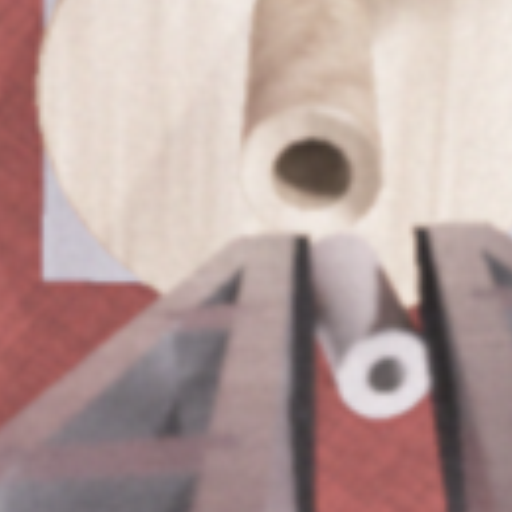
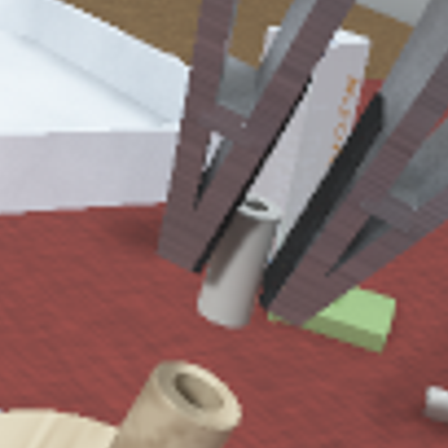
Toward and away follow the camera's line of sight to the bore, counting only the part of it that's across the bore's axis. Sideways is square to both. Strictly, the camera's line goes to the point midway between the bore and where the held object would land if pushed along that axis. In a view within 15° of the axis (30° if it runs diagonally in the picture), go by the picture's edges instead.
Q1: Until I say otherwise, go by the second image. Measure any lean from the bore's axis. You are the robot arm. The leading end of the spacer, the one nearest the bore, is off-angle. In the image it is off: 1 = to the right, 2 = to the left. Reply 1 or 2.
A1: 1
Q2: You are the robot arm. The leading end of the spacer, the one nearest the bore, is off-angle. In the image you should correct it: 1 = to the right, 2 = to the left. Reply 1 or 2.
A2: 2
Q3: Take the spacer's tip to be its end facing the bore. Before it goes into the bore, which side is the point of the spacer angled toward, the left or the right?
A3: It's angled toward the right.
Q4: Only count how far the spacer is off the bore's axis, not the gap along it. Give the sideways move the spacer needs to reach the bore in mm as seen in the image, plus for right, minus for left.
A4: +2.3 mm
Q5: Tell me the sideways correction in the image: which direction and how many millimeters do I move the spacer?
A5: Right, 2.3 mm
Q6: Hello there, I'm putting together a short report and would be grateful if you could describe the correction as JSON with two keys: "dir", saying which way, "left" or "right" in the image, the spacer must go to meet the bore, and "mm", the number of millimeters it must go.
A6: {"dir": "right", "mm": 2.3}
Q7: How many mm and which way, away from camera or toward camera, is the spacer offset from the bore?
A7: 2.8 mm away from the camera.
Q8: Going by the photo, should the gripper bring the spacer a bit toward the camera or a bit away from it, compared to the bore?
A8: A bit toward the camera, 2.8 mm.
